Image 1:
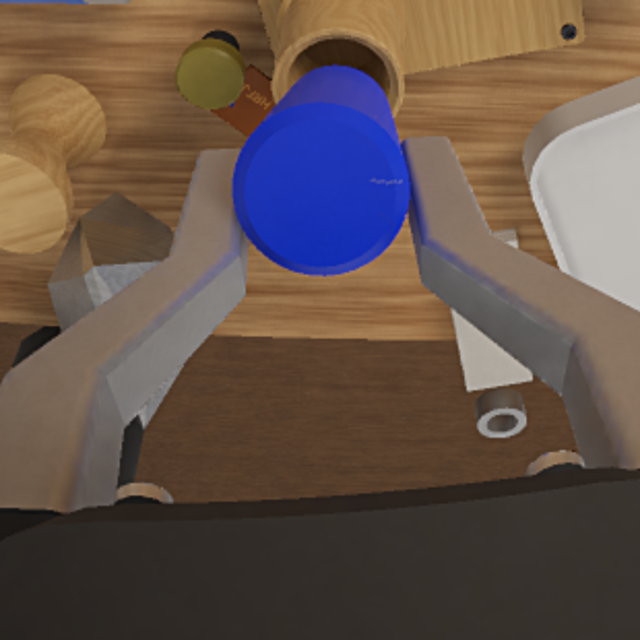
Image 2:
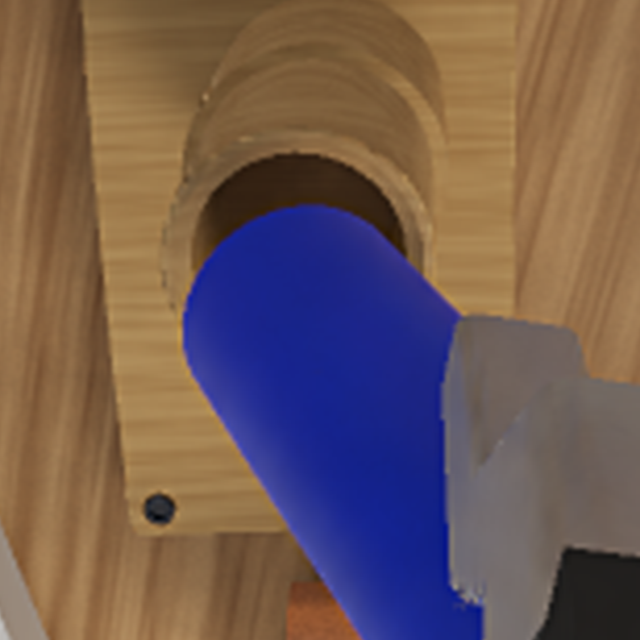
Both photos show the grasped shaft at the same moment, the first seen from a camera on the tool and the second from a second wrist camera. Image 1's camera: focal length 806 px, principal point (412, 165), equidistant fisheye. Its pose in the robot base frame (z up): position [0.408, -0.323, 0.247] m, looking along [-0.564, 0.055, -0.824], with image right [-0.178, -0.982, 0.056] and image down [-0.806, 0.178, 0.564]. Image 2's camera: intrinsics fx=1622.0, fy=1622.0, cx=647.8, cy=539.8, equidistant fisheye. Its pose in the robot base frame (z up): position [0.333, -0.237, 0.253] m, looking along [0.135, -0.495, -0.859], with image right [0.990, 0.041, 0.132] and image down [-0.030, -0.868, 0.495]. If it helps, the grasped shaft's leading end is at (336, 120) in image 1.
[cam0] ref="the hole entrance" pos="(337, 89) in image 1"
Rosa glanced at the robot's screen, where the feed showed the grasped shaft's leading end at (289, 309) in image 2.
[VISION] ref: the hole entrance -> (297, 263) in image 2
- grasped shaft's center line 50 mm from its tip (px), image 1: (326, 164)
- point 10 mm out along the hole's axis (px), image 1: (336, 110)
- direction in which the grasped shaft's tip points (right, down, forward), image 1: [-0.06, -0.20, 0.98]
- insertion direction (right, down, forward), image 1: [-0.06, -0.56, 0.82]
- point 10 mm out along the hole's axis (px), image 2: (291, 295)
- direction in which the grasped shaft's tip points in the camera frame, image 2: [-0.50, -0.51, 0.70]
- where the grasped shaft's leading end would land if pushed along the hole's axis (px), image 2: (298, 262)
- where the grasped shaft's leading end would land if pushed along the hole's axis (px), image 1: (337, 88)
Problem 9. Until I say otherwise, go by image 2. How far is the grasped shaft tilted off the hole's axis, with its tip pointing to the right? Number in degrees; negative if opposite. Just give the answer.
-23
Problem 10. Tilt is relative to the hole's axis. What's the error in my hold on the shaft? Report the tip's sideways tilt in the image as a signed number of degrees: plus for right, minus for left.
-23°
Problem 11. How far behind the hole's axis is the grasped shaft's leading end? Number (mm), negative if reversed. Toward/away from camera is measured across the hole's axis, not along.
0
